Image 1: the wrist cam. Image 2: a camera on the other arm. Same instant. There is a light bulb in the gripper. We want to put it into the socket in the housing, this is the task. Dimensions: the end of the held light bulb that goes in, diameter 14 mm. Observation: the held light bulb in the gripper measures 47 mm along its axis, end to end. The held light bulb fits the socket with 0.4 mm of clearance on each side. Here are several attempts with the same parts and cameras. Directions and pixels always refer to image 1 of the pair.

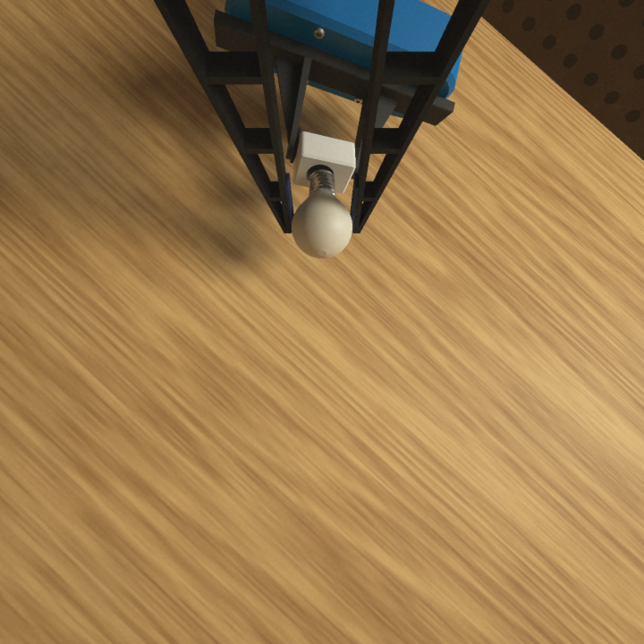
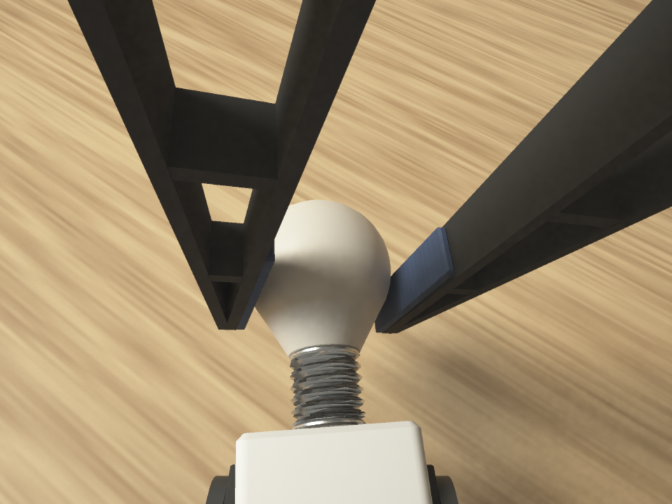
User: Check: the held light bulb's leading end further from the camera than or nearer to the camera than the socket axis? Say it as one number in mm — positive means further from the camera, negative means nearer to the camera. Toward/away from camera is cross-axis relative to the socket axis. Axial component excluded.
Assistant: +1
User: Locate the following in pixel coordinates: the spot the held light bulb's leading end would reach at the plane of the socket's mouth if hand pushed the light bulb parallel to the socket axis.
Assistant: (321, 177)
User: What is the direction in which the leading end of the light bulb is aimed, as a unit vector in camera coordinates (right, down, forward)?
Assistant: [0.00, -0.93, 0.37]
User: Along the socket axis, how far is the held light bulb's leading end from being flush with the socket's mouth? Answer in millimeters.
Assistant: 1 mm

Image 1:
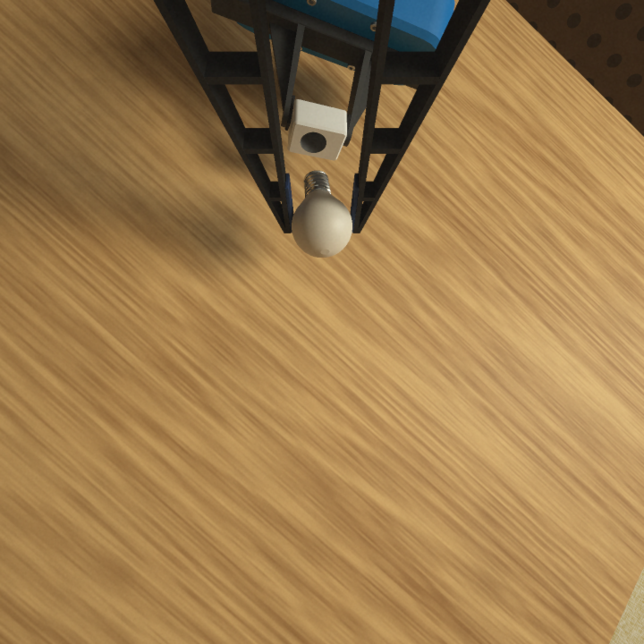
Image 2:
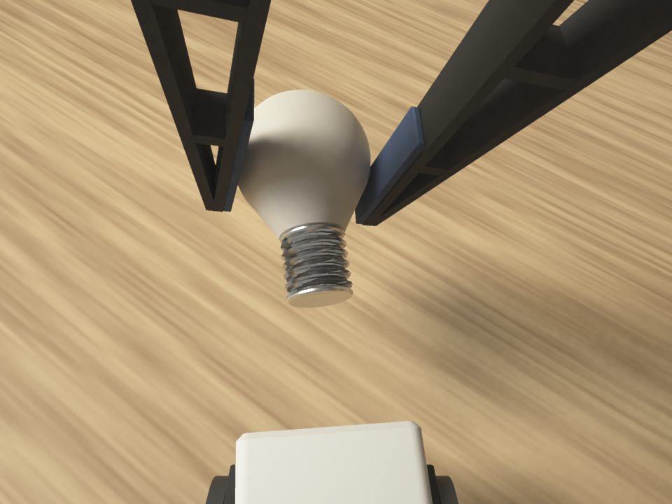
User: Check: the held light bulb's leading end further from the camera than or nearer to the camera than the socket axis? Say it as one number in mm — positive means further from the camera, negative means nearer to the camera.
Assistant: -1
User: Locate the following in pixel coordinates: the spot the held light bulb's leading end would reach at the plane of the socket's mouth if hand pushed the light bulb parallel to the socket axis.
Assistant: (316, 142)
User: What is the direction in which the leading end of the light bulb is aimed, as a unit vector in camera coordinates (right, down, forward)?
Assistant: [-0.10, -0.91, 0.41]
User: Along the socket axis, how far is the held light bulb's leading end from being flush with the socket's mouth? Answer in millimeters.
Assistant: 25 mm
